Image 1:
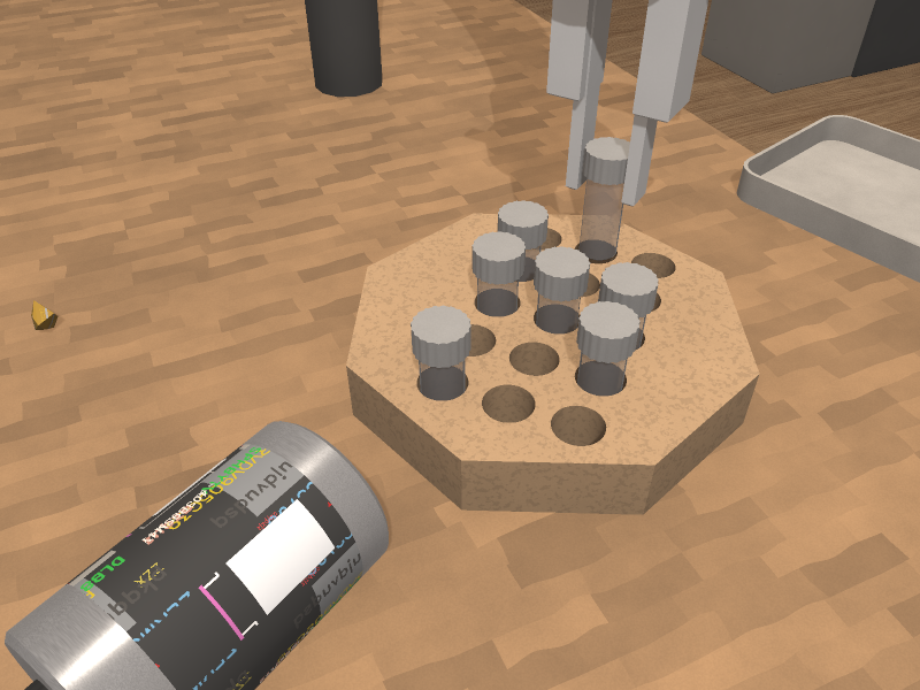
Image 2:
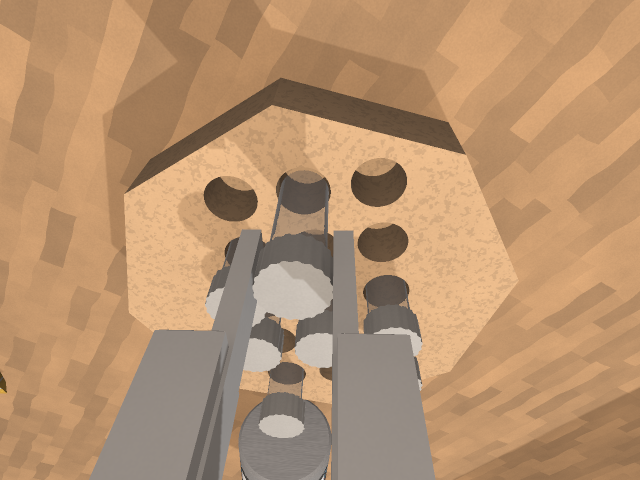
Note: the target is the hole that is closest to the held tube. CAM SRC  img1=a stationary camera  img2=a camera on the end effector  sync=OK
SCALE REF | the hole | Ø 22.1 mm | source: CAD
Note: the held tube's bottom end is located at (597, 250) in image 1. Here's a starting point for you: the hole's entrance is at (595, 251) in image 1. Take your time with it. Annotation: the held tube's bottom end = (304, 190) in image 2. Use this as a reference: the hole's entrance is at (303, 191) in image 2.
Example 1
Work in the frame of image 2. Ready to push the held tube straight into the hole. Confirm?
Yes. It's lined up and straight, so guide it straight in.
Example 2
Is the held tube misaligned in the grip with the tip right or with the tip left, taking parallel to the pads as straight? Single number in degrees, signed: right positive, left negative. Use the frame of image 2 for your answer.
0
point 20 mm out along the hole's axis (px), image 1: (600, 218)
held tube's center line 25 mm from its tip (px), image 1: (603, 208)
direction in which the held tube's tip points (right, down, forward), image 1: [0.01, 0.76, 0.65]
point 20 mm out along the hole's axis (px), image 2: (300, 220)
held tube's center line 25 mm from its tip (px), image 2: (300, 226)
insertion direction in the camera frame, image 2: [0.03, -0.61, 0.79]
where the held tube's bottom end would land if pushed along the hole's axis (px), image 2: (304, 190)
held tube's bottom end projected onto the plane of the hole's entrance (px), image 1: (597, 251)
